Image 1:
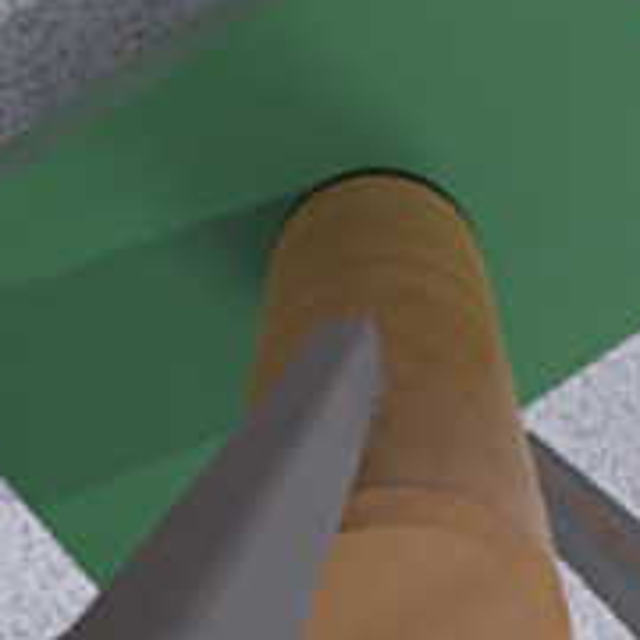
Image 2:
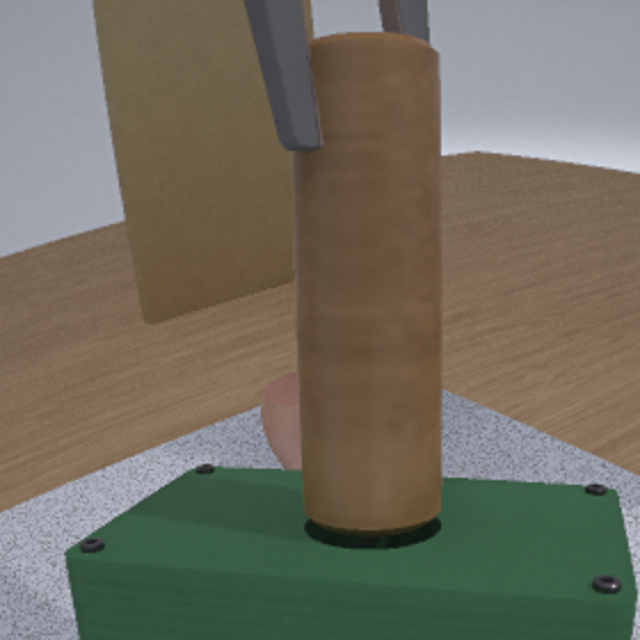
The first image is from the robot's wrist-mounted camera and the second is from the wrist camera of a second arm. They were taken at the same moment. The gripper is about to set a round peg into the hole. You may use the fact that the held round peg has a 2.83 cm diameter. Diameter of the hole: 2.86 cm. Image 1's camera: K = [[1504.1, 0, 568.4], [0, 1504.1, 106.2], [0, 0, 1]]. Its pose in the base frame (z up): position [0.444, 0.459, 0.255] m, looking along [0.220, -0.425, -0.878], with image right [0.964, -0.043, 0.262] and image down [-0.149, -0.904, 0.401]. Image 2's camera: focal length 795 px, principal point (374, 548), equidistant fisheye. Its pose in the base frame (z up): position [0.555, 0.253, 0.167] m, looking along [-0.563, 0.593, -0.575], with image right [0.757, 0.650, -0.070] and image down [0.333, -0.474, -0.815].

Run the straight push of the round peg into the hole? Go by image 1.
Yes. It's lined up and straight, so guide it straight in.
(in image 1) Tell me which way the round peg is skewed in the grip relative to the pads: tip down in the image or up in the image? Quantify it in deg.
0 degrees
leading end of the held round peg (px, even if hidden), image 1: (376, 273)
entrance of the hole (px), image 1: (376, 268)
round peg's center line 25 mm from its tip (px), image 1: (379, 339)
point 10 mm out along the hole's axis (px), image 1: (377, 292)
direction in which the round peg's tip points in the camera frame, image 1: [-0.13, -0.21, 0.97]
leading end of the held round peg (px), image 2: (372, 515)
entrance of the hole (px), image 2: (372, 524)
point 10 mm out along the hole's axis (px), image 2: (372, 478)
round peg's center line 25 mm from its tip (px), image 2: (370, 396)
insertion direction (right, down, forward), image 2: [0.02, 0.93, 0.37]
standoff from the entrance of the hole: 2.1 mm
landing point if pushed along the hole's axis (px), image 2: (372, 524)
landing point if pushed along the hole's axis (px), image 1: (376, 268)
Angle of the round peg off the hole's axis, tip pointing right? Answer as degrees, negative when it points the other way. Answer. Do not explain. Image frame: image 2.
0
